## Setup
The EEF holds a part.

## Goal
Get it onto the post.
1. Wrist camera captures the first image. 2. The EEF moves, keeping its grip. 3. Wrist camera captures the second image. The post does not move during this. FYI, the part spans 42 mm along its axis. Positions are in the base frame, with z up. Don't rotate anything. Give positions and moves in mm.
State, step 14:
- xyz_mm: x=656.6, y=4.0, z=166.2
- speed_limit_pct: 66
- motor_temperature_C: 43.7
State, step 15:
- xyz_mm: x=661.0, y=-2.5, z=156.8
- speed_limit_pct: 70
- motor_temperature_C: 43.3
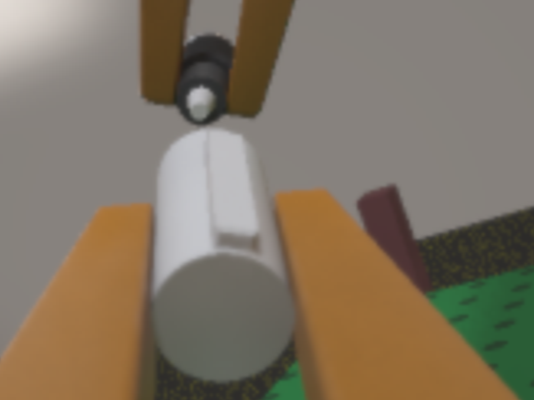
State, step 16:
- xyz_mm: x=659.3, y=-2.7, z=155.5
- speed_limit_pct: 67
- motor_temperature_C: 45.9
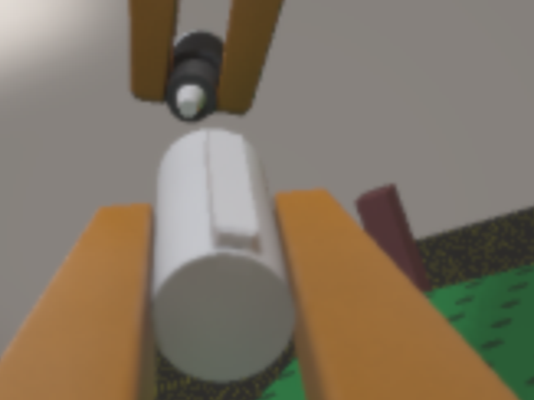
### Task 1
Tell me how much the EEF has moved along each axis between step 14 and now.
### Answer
x=2.7, y=-6.7, z=-10.7

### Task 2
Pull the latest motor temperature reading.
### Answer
45.9 C

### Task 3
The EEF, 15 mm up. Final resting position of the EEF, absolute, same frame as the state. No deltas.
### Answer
x=659.3, y=-2.7, z=170.5
